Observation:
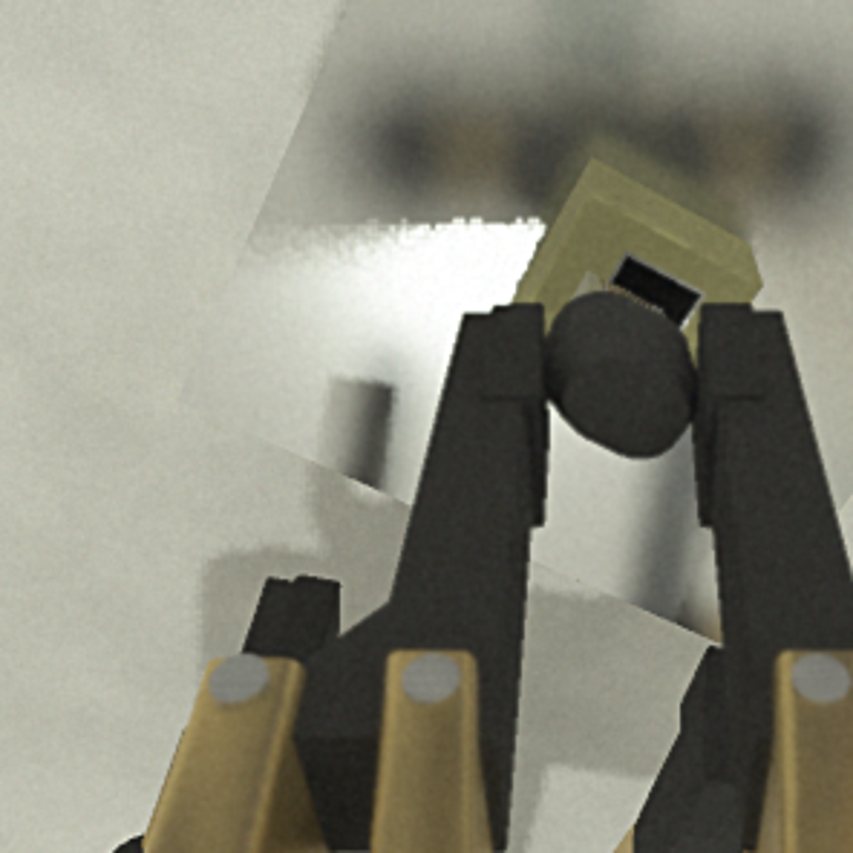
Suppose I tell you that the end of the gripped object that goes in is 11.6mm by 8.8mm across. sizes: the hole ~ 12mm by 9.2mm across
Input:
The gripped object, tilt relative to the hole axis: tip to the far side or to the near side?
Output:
Far side
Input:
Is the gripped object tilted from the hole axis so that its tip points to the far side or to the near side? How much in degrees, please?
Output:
Far side, 3 degrees
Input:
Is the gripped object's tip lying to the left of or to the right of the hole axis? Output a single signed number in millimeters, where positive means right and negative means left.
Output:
-5.4
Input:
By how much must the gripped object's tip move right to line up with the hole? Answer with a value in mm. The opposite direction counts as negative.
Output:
5.4
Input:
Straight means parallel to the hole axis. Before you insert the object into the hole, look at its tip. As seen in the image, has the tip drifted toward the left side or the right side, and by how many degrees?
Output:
The left side, 2 degrees
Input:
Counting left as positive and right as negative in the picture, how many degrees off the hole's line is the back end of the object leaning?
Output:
-2°
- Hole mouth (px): (652, 295)
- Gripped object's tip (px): (613, 310)
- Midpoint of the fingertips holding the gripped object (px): (621, 371)
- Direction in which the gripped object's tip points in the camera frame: [-0.04, -0.42, 0.91]
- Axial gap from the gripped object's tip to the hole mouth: 6.7 mm
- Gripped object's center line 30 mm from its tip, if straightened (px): (616, 414)
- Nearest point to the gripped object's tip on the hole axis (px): (654, 314)
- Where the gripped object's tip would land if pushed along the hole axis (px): (612, 292)
